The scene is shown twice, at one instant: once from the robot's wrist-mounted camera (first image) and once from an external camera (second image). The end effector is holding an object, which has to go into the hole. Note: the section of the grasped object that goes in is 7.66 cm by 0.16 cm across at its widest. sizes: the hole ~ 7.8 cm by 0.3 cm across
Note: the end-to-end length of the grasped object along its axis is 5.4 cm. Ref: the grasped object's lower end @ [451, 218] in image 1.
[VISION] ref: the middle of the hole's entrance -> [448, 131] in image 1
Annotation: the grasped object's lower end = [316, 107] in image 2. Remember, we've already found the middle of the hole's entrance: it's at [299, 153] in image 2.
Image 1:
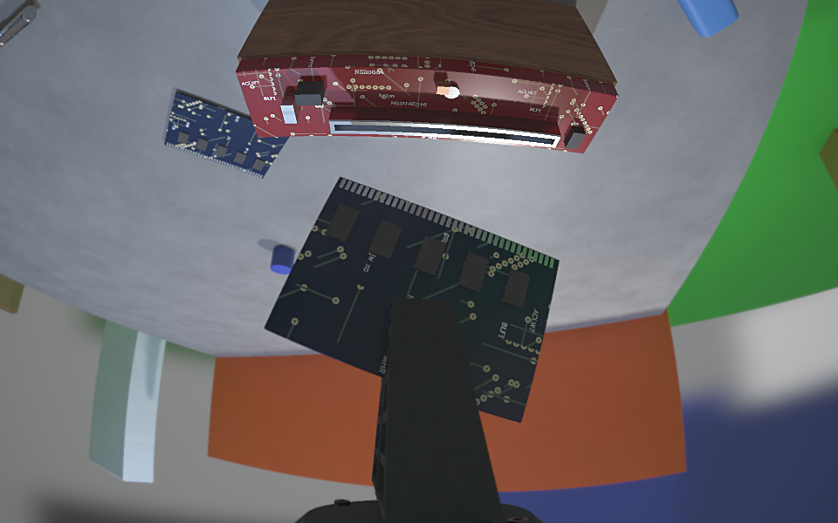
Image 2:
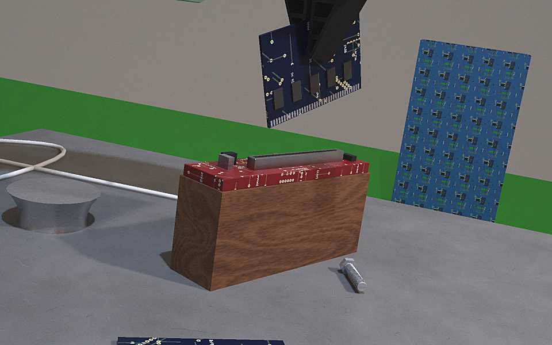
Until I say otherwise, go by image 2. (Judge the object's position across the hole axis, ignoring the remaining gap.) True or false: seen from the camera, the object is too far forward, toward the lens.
True
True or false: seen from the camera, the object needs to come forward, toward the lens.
False
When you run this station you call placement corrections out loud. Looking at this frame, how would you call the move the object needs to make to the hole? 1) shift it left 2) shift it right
1
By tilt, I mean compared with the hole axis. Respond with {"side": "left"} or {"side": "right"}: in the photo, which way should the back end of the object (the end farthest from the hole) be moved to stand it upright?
{"side": "right"}
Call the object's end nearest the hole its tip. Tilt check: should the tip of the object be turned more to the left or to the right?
left
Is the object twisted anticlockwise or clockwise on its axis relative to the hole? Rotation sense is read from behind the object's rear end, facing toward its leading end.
Clockwise
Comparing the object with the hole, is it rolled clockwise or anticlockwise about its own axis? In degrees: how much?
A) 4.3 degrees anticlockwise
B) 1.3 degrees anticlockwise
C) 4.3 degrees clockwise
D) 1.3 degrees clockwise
C
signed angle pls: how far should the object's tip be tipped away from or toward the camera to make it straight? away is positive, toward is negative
-15.4°
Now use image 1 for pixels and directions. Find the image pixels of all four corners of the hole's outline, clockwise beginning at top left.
[335, 124], [554, 139], [551, 144], [335, 130]
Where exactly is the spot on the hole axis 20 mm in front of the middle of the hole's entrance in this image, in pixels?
[451, 177]
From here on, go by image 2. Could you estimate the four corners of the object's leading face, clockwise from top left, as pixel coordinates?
[269, 126], [357, 88], [359, 89], [271, 127]
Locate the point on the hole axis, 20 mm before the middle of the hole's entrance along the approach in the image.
[303, 121]
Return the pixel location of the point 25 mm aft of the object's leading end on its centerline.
[314, 67]
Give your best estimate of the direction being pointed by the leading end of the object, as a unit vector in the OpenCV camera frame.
[0.08, 0.88, 0.47]
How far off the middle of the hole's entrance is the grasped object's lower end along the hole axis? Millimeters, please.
30 mm
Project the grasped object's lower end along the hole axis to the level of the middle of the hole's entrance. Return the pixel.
[309, 156]
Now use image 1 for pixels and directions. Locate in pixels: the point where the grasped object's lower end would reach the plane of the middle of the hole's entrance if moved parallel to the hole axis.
[447, 146]
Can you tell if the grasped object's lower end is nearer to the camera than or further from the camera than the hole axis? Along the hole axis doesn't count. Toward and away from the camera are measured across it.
Further
